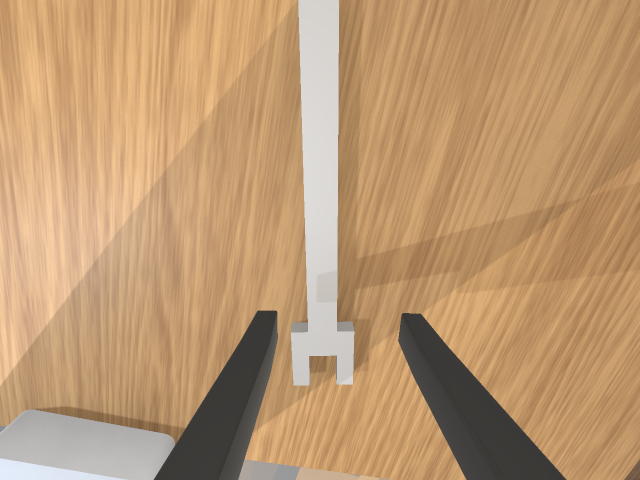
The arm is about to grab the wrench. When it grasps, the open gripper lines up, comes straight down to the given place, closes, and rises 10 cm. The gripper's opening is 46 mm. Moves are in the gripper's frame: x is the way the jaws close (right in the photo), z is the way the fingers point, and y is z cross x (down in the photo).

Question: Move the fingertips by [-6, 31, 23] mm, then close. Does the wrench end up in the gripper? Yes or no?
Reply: Yes

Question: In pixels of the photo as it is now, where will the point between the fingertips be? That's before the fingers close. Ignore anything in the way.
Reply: [320, 354]

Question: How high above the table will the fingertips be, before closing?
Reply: 5 mm

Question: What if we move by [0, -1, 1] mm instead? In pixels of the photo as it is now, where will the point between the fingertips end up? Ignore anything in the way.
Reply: [338, 324]

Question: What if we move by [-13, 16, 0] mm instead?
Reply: [304, 361]

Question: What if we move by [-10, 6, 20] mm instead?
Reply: [312, 311]

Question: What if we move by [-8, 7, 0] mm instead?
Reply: [316, 341]

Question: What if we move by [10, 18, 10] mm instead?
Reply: [358, 349]

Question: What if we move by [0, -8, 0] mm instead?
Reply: [339, 309]

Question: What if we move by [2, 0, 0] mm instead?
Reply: [344, 326]
